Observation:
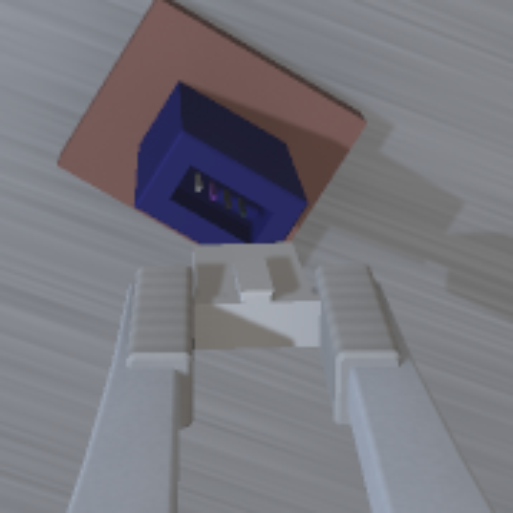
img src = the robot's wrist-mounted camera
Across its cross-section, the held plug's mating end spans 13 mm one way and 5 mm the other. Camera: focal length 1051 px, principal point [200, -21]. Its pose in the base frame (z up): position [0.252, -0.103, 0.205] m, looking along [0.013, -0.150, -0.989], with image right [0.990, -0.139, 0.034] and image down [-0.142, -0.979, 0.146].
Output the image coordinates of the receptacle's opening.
[221, 206]

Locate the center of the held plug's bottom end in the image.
[242, 261]

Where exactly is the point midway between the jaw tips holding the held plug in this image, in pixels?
[253, 296]

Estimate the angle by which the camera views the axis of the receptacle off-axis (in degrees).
21

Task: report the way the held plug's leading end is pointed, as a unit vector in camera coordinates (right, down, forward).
[-0.05, -0.14, 0.99]

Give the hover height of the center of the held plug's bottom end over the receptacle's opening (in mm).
10.7

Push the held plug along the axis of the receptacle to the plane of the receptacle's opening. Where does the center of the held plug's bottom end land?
[237, 230]

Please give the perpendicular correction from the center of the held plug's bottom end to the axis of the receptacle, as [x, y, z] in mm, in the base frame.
[-1.7, 3.8, 0.0]

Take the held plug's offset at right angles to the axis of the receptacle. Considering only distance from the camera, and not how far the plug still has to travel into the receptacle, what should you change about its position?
Move it closer to the camera

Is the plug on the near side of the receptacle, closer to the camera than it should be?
No

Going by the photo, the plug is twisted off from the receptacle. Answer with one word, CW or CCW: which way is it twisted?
CCW

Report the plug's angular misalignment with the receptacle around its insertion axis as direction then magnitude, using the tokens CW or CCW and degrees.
CCW 32

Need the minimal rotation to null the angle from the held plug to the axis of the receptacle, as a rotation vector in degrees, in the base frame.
[0, -1, 0]

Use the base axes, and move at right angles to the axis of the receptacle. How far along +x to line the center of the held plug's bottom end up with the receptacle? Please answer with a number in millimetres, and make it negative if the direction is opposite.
-1.7
